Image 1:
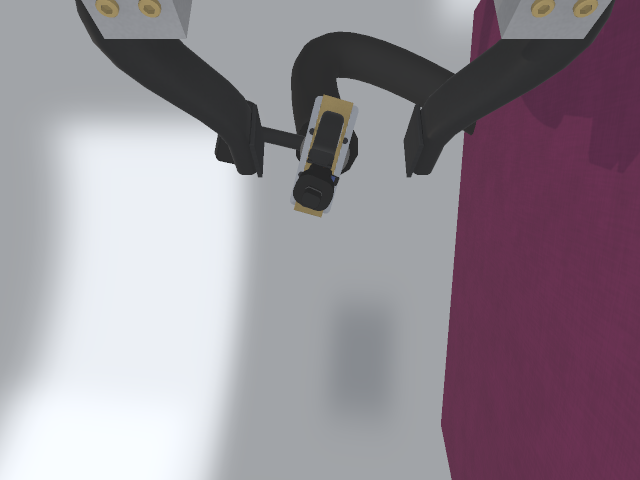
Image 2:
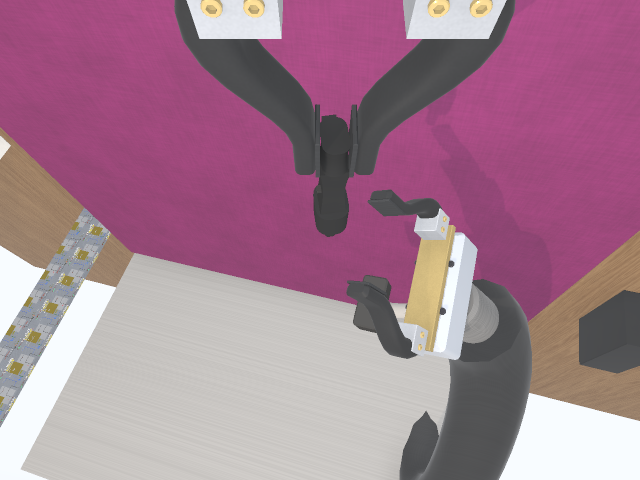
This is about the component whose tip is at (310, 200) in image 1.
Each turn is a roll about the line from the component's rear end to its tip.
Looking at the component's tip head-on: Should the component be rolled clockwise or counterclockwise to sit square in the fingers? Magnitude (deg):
counterclockwise, 8.3°
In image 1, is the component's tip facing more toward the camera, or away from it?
toward
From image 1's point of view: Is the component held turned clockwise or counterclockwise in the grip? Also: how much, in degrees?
clockwise, 8.3°
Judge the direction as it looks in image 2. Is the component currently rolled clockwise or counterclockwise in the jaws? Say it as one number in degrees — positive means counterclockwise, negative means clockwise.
8.3
